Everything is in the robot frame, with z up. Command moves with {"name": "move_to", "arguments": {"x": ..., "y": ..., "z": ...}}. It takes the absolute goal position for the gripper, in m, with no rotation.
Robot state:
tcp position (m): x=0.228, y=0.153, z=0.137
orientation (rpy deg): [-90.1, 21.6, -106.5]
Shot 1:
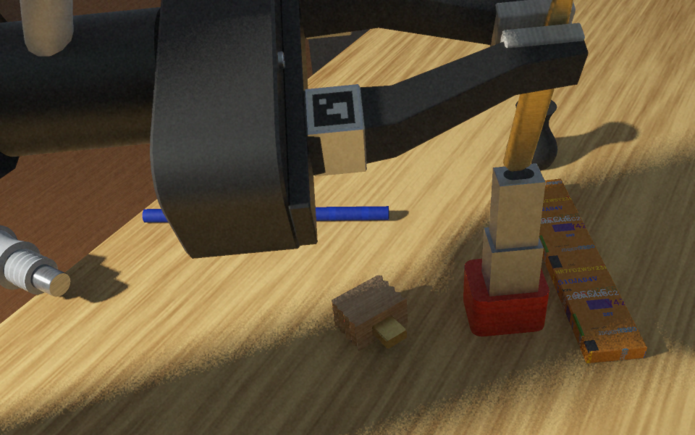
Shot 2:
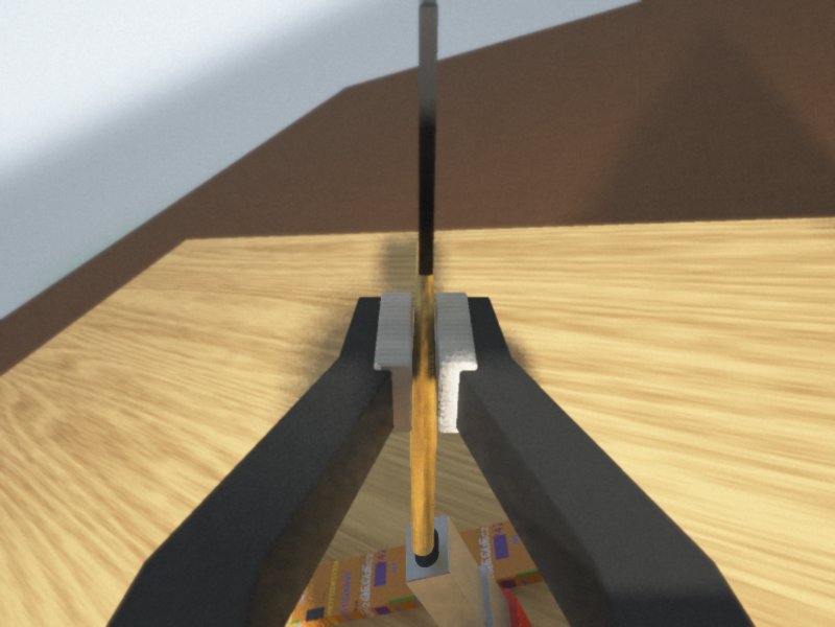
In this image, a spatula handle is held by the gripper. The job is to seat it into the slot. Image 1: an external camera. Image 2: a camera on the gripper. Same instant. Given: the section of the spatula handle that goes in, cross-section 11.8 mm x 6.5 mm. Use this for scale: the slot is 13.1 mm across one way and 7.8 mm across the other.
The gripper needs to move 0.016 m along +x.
{"name": "move_to", "arguments": {"x": 0.244, "y": 0.153, "z": 0.137}}

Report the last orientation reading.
[-90.1, 21.6, -106.5]
